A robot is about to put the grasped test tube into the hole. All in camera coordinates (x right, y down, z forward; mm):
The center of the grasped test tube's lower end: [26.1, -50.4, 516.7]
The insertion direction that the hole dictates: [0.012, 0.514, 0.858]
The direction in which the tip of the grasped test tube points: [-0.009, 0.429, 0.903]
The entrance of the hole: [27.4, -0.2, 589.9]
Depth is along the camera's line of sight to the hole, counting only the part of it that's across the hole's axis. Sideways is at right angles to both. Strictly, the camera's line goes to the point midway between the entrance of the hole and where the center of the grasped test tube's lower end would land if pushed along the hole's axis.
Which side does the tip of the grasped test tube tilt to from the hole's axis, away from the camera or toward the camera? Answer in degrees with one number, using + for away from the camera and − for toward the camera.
5
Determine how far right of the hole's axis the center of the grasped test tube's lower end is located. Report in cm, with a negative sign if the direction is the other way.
-0.07
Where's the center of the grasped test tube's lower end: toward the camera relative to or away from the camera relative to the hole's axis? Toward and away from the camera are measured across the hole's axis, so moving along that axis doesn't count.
away
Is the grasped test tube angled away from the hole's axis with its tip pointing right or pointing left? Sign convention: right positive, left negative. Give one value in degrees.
-2
